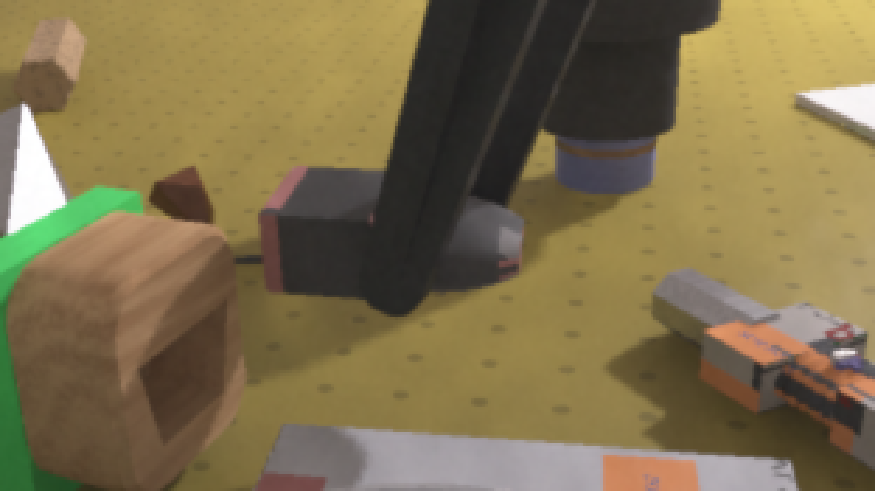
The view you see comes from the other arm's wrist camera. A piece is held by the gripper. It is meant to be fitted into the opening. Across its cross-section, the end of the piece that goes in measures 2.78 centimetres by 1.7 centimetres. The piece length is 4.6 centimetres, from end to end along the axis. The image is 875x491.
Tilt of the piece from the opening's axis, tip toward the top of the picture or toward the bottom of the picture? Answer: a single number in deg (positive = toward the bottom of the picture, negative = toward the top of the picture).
5
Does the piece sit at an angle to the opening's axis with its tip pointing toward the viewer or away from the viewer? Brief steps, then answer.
If it were straight, the piece would be seen about 62° from end-on
It's seen about 77° from end-on
Its back end leans 77 - 62 = 15° away from the viewer, so its tip points toward the viewer
Answer: Toward
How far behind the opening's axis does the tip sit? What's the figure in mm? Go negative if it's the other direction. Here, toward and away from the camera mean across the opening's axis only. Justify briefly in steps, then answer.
Tip at (276, 230), opening at (190, 375)
Gap along the axis ≈ 3.6 mm
Pushed straight in, it lands at (260, 228)
Its miss has a component of 42.3 px away from the viewer
Scale that way ≈ 2.72 px/mm
Offset = 42.3 / 2.72 = 15.6 mm
Answer: 15.6
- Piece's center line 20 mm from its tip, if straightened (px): (372, 244)
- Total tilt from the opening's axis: 16°
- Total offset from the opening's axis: 33.2 mm
